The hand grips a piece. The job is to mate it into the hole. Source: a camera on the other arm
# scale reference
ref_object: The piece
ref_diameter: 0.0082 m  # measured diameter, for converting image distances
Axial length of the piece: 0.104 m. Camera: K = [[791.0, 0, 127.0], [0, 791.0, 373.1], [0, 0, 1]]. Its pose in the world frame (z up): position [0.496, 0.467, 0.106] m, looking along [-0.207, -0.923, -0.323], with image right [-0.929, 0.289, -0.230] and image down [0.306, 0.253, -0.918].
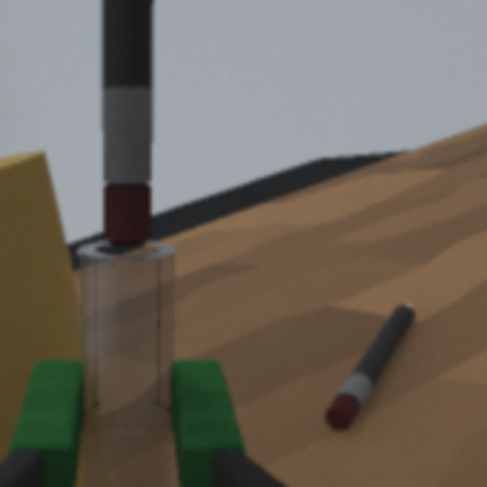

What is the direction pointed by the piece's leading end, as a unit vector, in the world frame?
[0.22, -0.07, -0.97]

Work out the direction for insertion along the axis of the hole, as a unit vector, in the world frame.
[0.22, -0.07, -0.97]

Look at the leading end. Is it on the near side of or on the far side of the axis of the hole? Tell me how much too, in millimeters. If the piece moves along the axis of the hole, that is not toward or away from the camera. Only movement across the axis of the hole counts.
Can't tell exactly from this view: probably between 2.0 mm to the near side and 9.0 mm to the far side. I'd look again from closer, or from another side.

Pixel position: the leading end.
(127, 242)

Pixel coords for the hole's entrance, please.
(127, 249)

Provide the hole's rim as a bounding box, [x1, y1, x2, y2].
[94, 243, 160, 255]

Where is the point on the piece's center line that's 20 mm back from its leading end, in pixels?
(127, 119)

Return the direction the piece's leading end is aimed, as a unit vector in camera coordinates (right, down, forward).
[0.00, 0.94, 0.34]

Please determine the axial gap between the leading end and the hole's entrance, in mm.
1.1

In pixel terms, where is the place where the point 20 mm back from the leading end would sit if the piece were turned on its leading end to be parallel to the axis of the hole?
(127, 119)

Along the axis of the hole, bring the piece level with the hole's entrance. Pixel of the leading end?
(127, 249)

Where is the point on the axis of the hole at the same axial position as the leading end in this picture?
(127, 242)
